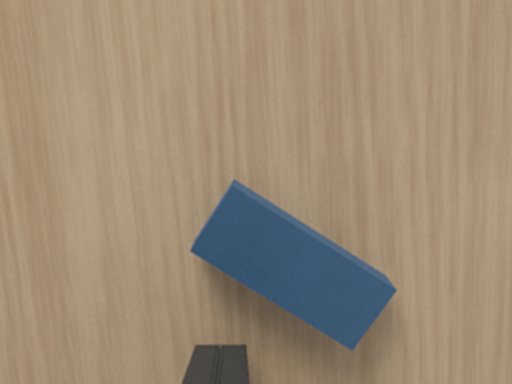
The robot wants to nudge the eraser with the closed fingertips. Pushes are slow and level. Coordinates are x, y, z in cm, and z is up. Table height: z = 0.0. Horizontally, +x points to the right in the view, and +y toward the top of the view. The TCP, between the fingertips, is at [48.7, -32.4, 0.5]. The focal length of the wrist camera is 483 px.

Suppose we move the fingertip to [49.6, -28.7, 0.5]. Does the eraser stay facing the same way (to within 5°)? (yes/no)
no

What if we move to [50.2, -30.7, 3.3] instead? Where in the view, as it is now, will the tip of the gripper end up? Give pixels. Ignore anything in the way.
[278, 361]
